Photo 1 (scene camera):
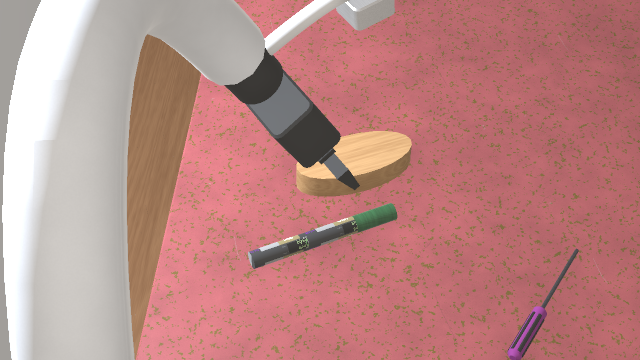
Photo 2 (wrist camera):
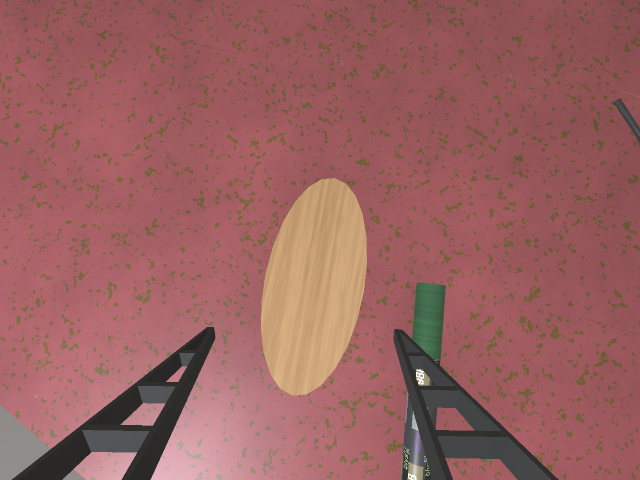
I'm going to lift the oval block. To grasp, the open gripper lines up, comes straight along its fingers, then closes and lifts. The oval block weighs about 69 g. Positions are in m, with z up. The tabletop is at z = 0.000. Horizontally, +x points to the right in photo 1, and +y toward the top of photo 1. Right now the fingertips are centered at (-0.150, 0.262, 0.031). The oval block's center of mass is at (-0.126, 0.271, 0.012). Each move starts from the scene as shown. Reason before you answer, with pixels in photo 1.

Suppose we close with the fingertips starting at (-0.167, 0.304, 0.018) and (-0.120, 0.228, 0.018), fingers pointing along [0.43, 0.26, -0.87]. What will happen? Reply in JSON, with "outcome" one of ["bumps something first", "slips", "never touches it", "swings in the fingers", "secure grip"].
Open fingertips: (311, 134) and (361, 192)
Their height above the table: 0.018 m
Way in: clear.
The fingers overlap it by 0.009 m from their tips.
Width at the pads: 0.050 m
Once gripped, the pads press on it about 5° from head-on.
Weight: about 69 g
Center of mass: (354, 163)
The pads can hold that.
Answer: {"outcome": "secure grip"}

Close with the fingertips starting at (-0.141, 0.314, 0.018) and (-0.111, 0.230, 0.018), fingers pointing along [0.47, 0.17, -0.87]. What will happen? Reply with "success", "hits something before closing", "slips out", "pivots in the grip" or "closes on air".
Open fingertips: (338, 128) and (371, 191)
Their height above the table: 0.018 m
Way in: clear.
The fingers overlap it by 0.009 m from their tips.
Width at the pads: 0.052 m
Once gripped, the pads press on it head-on.
Weight: about 69 g
Center of mass: (354, 163)
The pads can hold that.
Answer: success

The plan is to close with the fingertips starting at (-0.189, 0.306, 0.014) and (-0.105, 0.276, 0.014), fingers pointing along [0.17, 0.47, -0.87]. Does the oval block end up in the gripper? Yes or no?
Open fingertips: (288, 136) and (375, 158)
Their height above the table: 0.014 m
Way in: a finger hits the oval block at (375, 158).
Answer: No

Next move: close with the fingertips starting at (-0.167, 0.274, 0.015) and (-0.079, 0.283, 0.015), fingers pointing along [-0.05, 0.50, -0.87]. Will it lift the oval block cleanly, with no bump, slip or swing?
Open fingertips: (310, 159) and (403, 153)
Their height above the table: 0.015 m
Way in: a finger hits the oval block at (309, 159).
Answer: No.

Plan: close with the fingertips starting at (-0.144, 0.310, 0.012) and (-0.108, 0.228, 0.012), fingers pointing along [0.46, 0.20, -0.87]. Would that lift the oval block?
Open fingertips: (334, 135) and (374, 197)
Their height above the table: 0.012 m
Way in: clear.
The fingers overlap it by 0.016 m from their tips.
Width at the pads: 0.052 m
Once gripped, the pads press on it head-on.
Weight: about 69 g
Center of mass: (354, 163)
The pads can hold that.
Answer: Yes
